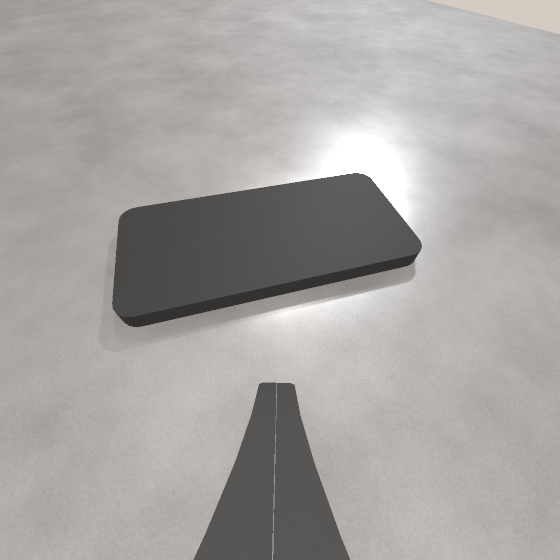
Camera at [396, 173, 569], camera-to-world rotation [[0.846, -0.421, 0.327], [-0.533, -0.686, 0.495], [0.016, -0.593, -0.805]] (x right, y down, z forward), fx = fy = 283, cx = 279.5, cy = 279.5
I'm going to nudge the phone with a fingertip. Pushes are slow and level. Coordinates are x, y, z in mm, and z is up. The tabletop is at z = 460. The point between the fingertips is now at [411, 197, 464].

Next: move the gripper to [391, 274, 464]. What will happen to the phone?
It slides, and turns clockwise by about 20° (seen from above).

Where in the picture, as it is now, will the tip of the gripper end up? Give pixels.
[153, 267]
